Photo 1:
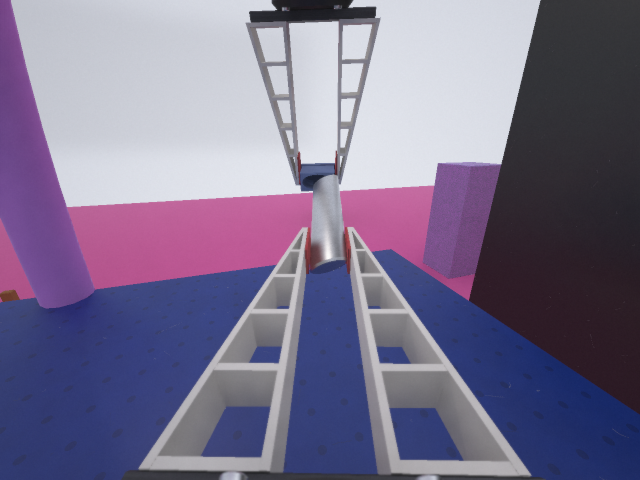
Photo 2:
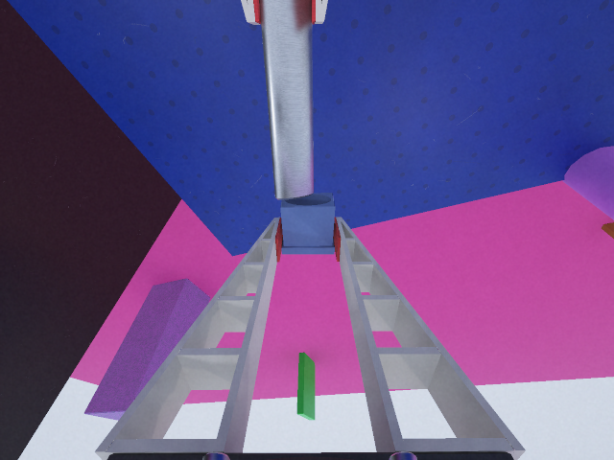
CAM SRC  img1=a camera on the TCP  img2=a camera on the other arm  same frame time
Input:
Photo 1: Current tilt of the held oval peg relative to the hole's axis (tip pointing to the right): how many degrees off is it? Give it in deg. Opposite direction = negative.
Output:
-1
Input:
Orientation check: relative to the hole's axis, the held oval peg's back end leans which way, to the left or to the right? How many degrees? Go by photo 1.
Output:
right, 1°
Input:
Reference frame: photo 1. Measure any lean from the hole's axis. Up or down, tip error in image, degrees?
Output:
Up 12°
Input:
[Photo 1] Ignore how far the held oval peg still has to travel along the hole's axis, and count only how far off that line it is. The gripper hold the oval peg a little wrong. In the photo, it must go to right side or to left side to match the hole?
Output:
Left side
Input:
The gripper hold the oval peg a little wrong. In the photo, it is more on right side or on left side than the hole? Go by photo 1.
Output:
Right side
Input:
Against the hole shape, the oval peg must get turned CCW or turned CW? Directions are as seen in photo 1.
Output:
CW
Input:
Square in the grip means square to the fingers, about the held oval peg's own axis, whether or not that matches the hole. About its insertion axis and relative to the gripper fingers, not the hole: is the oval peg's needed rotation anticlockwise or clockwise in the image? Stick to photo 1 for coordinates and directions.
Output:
clockwise
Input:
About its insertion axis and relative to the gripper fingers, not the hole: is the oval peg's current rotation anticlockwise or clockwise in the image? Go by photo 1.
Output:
anticlockwise
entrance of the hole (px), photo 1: (317, 182)
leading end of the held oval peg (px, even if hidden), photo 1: (325, 181)
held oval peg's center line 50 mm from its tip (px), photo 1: (326, 212)
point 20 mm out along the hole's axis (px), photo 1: (316, 188)
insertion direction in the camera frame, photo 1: [0.02, -0.47, 0.88]
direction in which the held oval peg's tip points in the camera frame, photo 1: [0.00, -0.64, 0.76]
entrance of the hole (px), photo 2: (307, 199)
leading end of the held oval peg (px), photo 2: (295, 196)
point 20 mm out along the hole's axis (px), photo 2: (307, 168)
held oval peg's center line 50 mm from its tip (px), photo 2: (290, 101)
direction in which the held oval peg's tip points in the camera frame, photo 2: [0.02, 0.91, 0.42]
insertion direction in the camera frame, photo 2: [0.01, 0.80, 0.61]
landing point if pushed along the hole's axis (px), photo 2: (295, 200)
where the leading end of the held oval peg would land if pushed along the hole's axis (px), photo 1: (325, 180)
